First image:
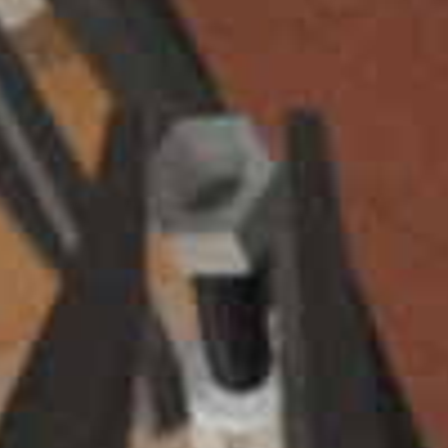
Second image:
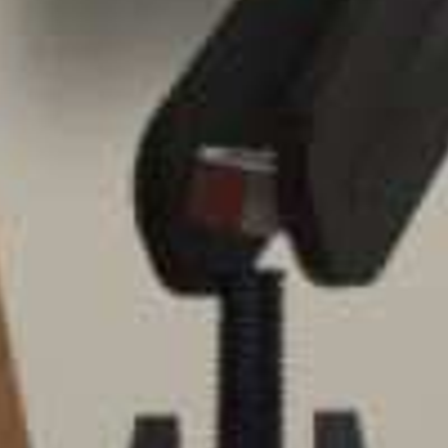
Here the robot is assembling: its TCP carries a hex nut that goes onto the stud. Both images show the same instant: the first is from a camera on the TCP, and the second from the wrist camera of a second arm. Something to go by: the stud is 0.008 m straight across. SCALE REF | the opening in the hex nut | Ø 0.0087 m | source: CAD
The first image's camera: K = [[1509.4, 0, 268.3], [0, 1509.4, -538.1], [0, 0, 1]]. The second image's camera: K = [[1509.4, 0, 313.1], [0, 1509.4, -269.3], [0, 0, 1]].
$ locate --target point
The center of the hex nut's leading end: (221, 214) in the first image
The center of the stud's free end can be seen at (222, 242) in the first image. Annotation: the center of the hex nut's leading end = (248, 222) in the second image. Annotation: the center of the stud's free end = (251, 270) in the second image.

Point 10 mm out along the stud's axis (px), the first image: (212, 183)
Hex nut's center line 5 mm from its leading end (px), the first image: (209, 185)
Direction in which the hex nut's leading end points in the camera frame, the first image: [0.23, 0.84, 0.49]
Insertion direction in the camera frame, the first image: [0.08, 0.86, 0.50]
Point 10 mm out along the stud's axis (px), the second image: (252, 175)
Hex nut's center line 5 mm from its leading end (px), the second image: (255, 176)
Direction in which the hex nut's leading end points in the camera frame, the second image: [-0.14, 0.98, -0.16]
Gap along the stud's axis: 4.9 mm
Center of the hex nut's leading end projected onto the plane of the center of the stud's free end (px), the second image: (248, 270)
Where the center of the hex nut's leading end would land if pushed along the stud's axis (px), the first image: (226, 243)

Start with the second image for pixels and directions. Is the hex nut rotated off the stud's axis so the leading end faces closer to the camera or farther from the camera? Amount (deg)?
4° farther

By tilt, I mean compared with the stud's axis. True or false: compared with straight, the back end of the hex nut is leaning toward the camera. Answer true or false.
true

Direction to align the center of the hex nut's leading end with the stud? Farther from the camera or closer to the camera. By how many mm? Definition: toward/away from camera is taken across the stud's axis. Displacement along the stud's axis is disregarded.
0.3 mm closer

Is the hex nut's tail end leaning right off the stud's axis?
Yes

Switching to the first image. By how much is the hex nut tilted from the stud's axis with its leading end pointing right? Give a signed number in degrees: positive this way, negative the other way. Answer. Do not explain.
9

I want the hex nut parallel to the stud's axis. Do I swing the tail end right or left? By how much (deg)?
9° right
